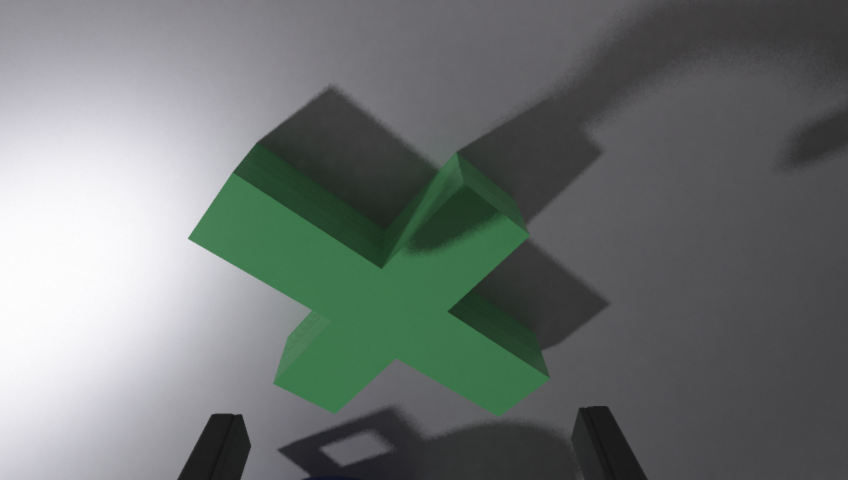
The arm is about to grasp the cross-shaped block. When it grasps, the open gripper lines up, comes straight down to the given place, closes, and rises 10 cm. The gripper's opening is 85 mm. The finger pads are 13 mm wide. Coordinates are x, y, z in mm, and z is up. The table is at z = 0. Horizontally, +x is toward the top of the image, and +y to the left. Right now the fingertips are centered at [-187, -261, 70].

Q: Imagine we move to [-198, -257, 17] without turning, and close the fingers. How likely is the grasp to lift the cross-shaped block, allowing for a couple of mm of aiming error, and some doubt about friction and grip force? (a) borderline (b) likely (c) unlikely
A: b

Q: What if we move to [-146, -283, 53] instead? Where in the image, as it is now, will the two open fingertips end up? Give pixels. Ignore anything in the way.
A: [325, 259] and [668, 255]

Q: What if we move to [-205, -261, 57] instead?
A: [271, 432] and [552, 426]

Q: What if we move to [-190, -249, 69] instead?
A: [205, 436] and [528, 430]

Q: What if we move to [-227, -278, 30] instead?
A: [344, 405] and [569, 400]
